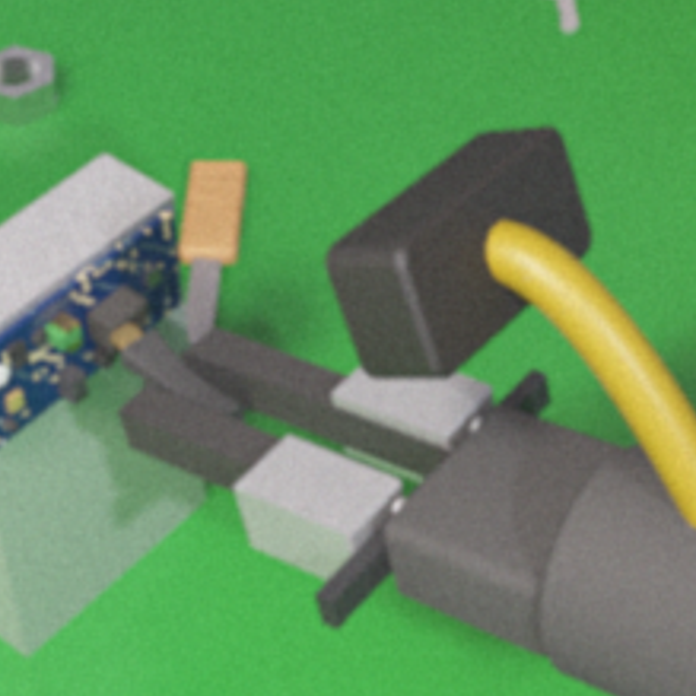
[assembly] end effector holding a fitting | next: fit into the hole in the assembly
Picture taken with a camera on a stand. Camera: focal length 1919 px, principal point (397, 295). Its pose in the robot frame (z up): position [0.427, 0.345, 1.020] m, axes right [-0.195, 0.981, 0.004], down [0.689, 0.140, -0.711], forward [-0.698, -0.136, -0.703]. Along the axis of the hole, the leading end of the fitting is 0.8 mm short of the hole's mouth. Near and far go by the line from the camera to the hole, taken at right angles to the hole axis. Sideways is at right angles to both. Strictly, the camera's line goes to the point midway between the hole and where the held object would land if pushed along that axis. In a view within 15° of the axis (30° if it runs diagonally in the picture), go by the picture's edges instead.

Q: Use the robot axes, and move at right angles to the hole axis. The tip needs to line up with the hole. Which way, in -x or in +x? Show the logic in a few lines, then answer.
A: Move down in the image ≈ -2.7 mm, along [0.75, -0.39, -0.54]
Move away from the camera ≈ 3.6 mm, along [-0.47, 0.25, -0.84]
x: -2.7 × 0.75 + 3.6 × -0.47 = -3.7 mm
Answer: -x
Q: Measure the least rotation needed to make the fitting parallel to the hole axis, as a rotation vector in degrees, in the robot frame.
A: [0, 0, 8]
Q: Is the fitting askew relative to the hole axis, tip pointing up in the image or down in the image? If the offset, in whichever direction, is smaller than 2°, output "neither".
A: up
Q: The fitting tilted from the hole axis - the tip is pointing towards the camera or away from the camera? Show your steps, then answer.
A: Tip at (121, 332)
30 mm back along its center line: (183, 387)
If it were straight, that would be at (194, 378)
The difference has a component of 3.6 px towards the camera
At about 1.74 px/mm, that's 3.6 / 1.74 = 2.1 mm
Its back end leans asin(2.1 / 30) = 4° that way, so its tip points away from the camera
Answer: away
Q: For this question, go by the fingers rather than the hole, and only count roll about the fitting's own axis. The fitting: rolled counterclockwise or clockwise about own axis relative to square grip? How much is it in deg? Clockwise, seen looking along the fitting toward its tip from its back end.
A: Hard to tell from this view: somewhere between 9° clockwise and 37° counterclockwise. I'd look again from closer, or from another side.
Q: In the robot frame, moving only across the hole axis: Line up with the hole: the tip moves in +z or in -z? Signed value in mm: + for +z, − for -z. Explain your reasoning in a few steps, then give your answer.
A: Move down in the image ≈ -2.7 mm, along [0.75, -0.39, -0.54]
Move away from the camera ≈ 3.6 mm, along [-0.47, 0.25, -0.84]
z: -2.7 × -0.54 + 3.6 × -0.84 = -1.6 mm
Answer: -1.6
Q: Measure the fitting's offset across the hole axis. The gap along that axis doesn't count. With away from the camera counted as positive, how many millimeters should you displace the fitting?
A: 3.6 mm
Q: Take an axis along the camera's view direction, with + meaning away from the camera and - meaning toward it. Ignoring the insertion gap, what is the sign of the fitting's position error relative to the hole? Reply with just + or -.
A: -
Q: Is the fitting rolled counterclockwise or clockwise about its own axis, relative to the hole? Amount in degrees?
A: Hard to tell from this view: somewhere between 32° clockwise and 15° counterclockwise. I'd look again from closer, or from another side.
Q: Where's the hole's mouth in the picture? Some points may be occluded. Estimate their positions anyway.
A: (130, 326)
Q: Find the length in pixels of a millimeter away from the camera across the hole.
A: 1.8
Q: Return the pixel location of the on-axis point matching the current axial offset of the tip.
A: (132, 327)
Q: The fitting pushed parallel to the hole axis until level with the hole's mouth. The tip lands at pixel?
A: (119, 330)
